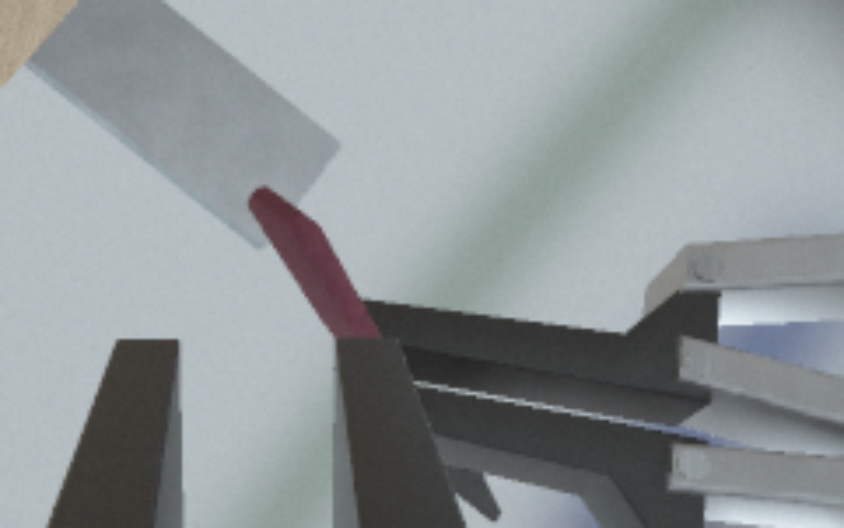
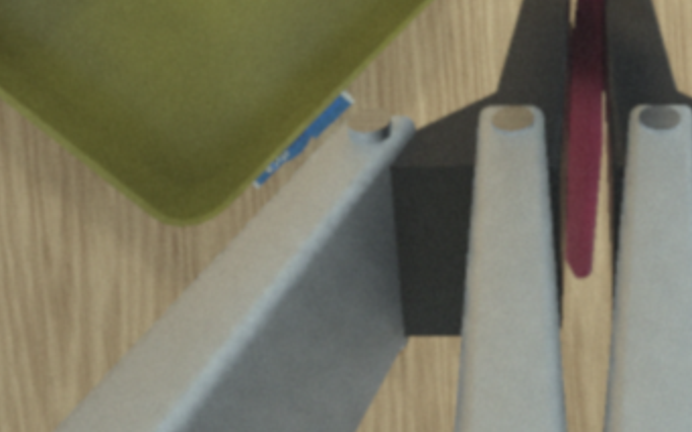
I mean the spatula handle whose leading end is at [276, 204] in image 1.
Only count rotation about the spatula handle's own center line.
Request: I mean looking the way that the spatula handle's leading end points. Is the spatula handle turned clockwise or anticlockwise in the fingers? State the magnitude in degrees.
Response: anticlockwise, 30 deg
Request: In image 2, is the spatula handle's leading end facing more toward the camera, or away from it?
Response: away
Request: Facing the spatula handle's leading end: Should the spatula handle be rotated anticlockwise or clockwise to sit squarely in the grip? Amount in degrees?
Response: anticlockwise, 30 deg
